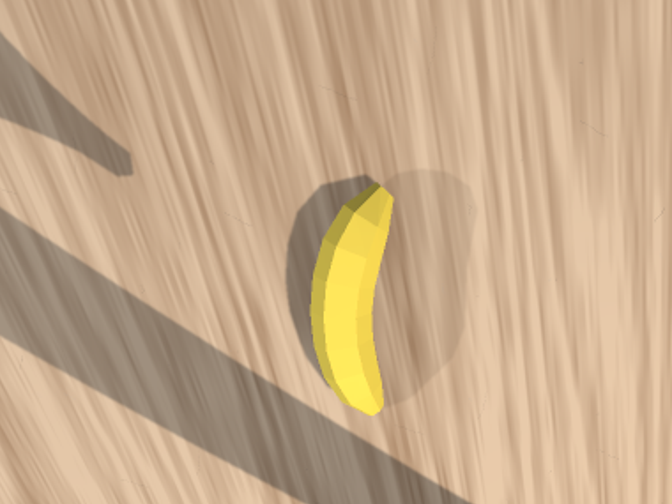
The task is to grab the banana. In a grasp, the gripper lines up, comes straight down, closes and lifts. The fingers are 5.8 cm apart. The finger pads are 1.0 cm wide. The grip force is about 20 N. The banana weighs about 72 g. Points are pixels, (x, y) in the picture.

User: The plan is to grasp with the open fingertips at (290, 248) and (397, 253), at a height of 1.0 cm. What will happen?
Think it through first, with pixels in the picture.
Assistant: Way in: clear.
The fingers overlap it by 1.9 cm from their tips.
Width at the pads: 3.4 cm
Once gripped, the pads press on it about 10° from head-on.
Weight: about 72 g
Center of mass: (349, 311), 3.3 cm horizontally from the middle of where it's gripped
The pads can hold that.
Answer: It's held firmly, and lifts cleanly.
